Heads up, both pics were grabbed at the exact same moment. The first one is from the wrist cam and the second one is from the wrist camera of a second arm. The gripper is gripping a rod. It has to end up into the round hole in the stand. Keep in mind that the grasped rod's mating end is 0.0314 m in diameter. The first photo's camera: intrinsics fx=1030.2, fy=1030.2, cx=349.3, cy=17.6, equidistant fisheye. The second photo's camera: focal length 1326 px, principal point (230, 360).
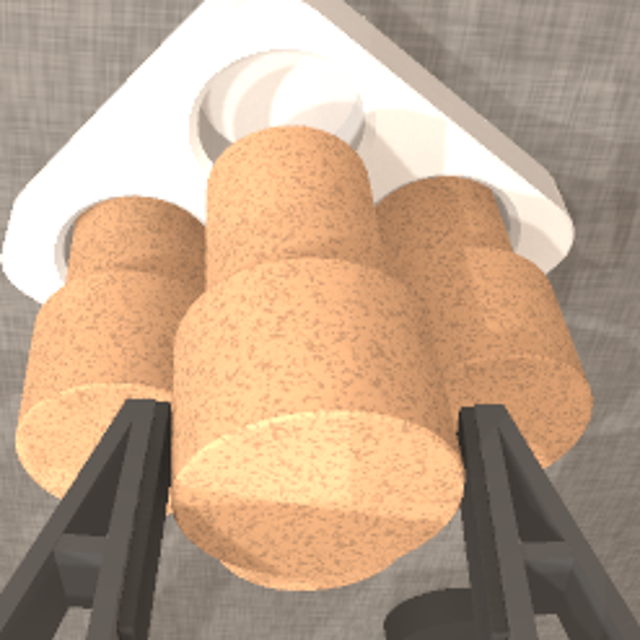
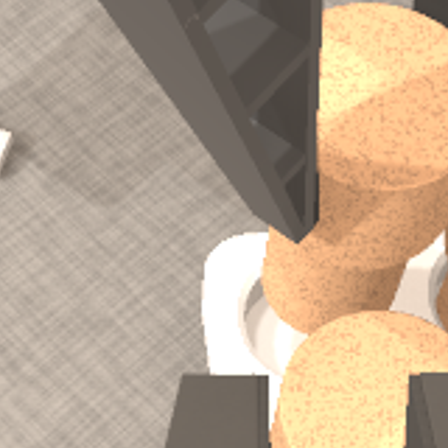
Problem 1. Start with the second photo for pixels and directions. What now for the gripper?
It's lined up and straight, so slide it straight in.
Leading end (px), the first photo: (288, 192)
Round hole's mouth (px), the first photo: (282, 130)
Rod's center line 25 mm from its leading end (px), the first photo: (296, 281)
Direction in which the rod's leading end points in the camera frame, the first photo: [-0.11, -0.48, 0.87]
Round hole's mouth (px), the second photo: (315, 314)
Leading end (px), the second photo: (329, 278)
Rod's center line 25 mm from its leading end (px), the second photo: (343, 223)
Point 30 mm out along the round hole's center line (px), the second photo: (330, 253)
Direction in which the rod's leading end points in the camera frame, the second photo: [-0.06, 0.42, 0.91]
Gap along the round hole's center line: 20 mm
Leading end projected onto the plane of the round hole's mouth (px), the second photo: (319, 316)
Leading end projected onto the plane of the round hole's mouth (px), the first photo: (282, 134)
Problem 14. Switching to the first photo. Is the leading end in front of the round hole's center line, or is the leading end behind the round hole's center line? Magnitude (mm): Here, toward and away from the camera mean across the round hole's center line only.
1 mm behind
